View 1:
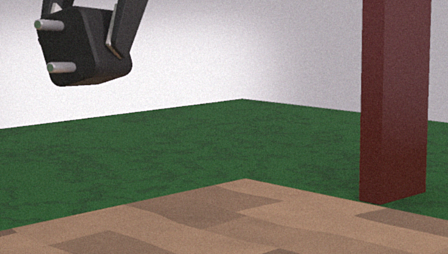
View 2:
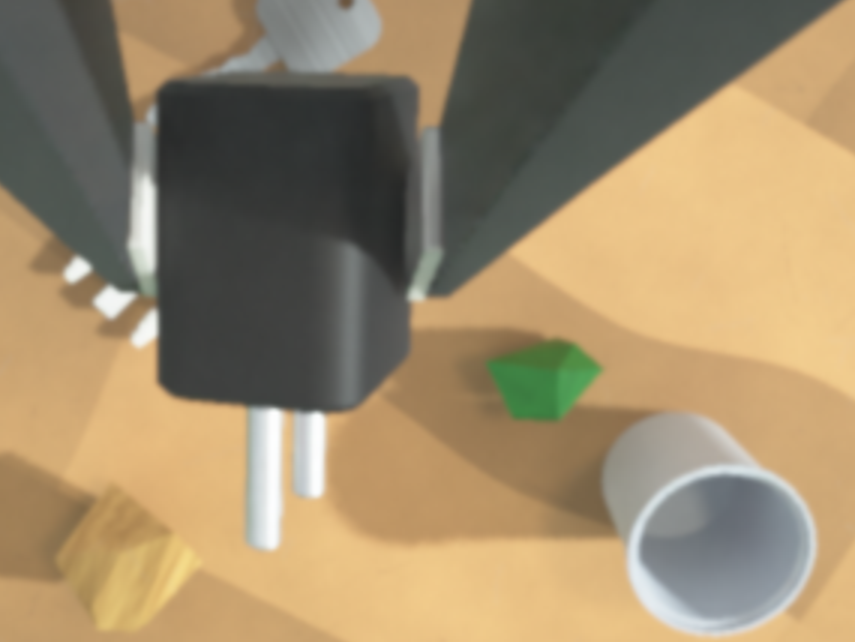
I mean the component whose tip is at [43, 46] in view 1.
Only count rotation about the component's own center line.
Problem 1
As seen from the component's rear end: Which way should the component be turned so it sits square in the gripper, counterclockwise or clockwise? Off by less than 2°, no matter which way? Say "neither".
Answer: Counterclockwise

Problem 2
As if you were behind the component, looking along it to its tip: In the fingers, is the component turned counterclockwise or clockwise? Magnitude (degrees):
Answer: Clockwise, 17.8°

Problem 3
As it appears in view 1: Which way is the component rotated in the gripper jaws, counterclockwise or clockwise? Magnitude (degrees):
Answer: Counterclockwise, 17.8°

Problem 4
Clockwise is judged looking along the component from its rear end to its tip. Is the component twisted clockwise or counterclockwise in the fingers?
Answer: Clockwise
